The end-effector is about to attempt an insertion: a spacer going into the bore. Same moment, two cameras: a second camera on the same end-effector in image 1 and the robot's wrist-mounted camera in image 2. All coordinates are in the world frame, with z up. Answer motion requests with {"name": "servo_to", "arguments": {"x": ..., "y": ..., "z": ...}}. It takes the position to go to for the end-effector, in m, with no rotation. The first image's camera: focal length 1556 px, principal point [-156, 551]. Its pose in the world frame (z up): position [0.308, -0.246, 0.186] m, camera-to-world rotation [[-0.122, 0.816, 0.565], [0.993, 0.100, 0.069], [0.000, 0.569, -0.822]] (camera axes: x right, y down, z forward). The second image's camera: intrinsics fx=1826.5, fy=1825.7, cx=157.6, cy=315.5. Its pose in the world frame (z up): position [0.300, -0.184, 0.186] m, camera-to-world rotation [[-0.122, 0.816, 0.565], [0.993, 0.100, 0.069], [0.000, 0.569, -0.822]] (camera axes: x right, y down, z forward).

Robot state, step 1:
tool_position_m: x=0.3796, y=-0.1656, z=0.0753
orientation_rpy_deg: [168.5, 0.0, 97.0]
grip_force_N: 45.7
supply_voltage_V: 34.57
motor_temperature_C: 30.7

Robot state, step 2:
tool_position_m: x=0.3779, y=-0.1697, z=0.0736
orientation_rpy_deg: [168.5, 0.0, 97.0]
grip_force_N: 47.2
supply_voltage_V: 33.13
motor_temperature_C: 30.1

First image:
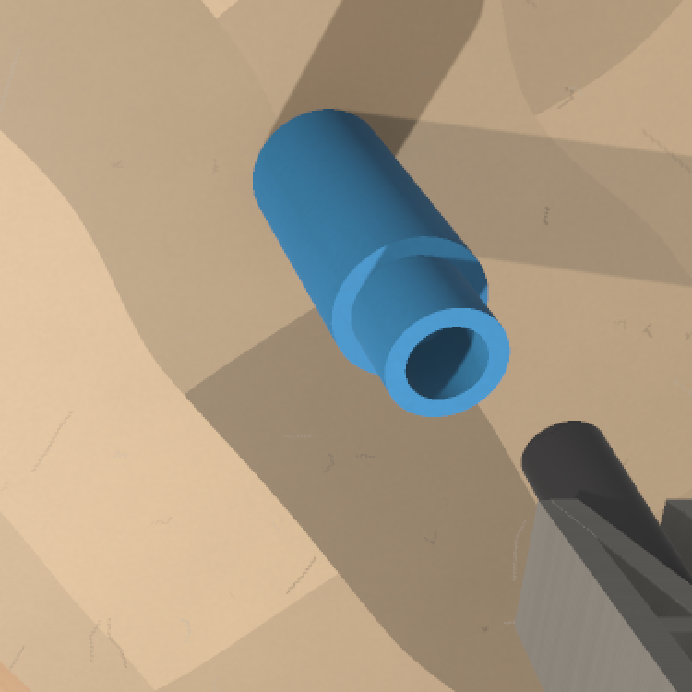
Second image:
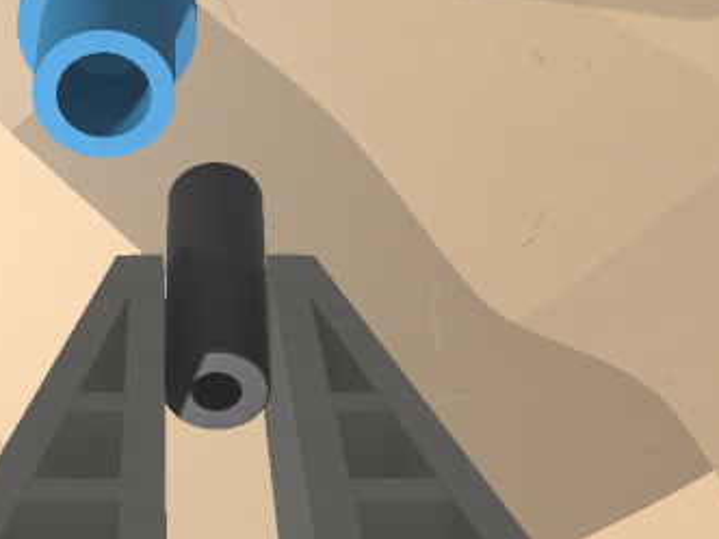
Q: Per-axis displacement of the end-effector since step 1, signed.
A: x=-0.0017, y=-0.0041, z=-0.0017
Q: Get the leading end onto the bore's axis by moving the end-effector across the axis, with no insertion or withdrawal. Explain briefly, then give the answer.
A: Now at x=0.3779, y=-0.1697, z=0.0736
Move by x=-0.0036, y=-0.0096, z=0.0000
x: 0.3779 - 0.0036 = 0.3743
y: -0.1697 - 0.0096 = -0.1793
z: 0.0736 + 0.0000 = 0.0736
Answer: {"name": "servo_to", "arguments": {"x": 0.3743, "y": -0.1793, "z": 0.0736}}
